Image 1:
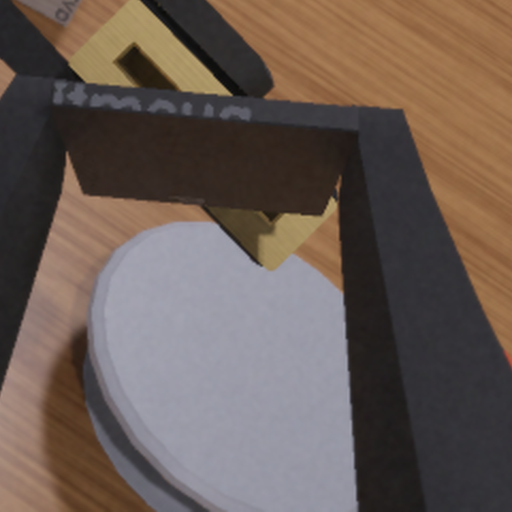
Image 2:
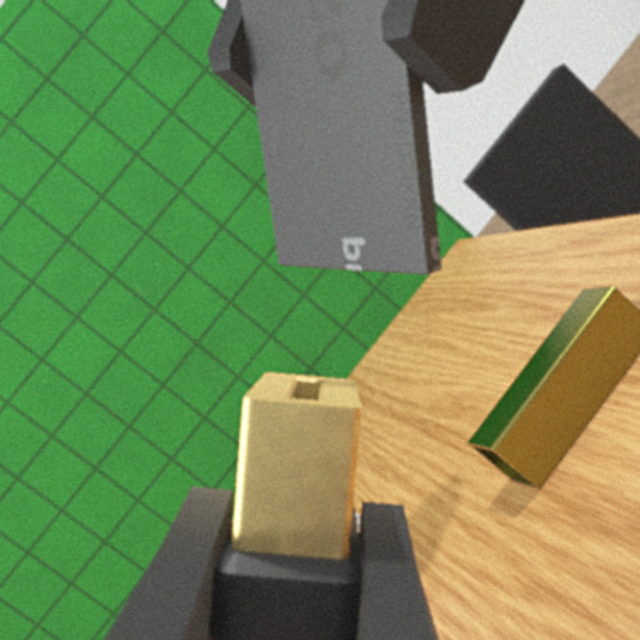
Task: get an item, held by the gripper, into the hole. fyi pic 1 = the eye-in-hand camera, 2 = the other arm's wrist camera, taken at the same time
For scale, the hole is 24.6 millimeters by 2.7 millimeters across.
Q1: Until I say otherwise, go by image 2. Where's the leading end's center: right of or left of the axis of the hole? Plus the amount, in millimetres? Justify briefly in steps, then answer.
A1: Leading end at [354, 268], hole at [306, 387]
Gap along the axis ≈ 12.9 mm
Pushed straight in, it lands at [344, 387]
Its miss has a component of 36.9 px right
Scale that way ≈ 9.35 px/mm
Offset = 36.9 / 9.35 = 3.9 mm
So: right, 3.9 mm
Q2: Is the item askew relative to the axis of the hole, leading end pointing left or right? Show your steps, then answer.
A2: Leading end at [354, 268]
20 mm back along its center line: [330, 74]
If it were straight, that would be at [371, 78]
The difference has a component of 40.5 px left
At about 9.62 px/mm, that's 40.5 / 9.62 = 4.2 mm
Its tail end leans asin(4.2 / 20) = 12° that way, so its leading end points right
So: right
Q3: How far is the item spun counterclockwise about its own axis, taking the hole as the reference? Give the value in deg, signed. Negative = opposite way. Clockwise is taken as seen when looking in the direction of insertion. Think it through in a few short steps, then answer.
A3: Across its leading end, its midline runs from [347, 270] to [361, 266]
Matched to the hole, that would run from [344, 269] to [364, 266]
So it's rolled about 41° counterclockwise
So: 41
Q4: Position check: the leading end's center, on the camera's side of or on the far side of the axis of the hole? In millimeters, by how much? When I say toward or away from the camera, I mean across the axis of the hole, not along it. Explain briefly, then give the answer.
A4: Leading end at [354, 268], hole at [306, 387]
Gap along the axis ≈ 12.9 mm
Pushed straight in, it lands at [344, 387]
Its miss has a component of 3.6 px away from the camera
Scale that way ≈ 0.8 px/mm
Offset = 3.6 / 0.8 = 4.5 mm
So: far side, 4.5 mm
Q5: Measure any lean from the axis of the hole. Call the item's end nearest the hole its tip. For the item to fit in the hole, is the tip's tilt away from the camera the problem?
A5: Yes
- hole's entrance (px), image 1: [202, 133]
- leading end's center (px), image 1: [203, 196]
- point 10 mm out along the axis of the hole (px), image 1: [200, 135]
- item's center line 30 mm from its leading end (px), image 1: [205, 112]
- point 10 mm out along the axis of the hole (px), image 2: [314, 292]
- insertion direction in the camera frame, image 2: [-0.09, 0.99, 0.11]
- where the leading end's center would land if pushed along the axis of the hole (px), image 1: [205, 187]
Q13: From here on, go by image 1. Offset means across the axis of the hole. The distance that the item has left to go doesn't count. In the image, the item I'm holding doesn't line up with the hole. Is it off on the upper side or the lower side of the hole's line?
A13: lower
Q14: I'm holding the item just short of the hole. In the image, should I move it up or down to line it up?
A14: up
